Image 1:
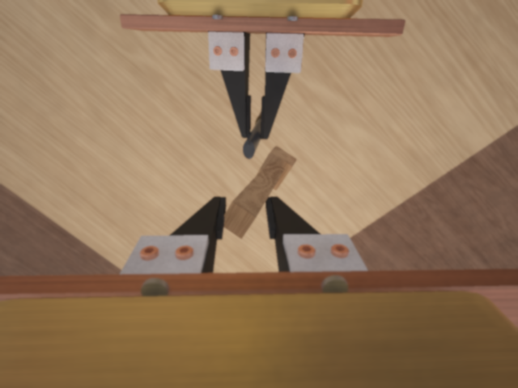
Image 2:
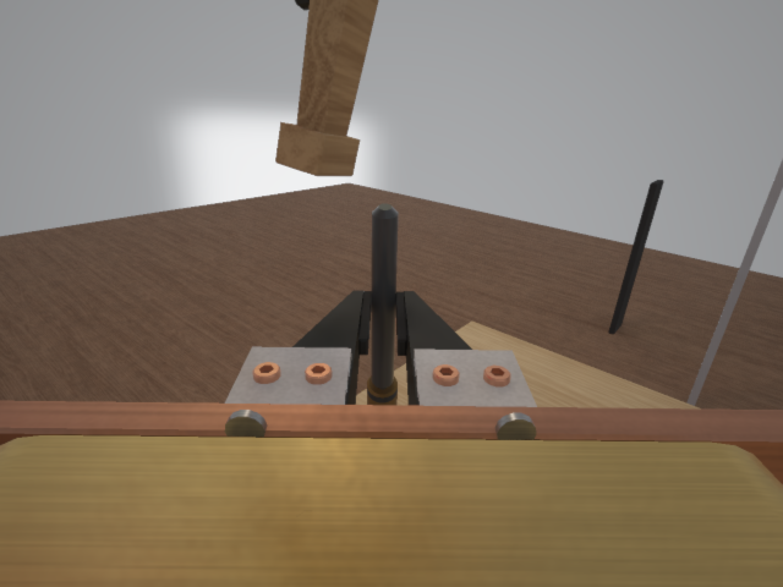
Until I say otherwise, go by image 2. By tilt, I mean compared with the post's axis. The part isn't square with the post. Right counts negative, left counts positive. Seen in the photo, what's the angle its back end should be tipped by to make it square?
12°

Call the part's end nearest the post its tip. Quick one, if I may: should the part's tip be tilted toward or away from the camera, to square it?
Away

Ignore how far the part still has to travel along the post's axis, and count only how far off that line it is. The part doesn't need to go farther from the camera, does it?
No, it doesn't.

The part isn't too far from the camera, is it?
Yes, it is.

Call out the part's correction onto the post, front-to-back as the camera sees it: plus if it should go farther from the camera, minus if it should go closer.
-4 mm

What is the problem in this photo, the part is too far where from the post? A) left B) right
A

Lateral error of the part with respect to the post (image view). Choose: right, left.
Left
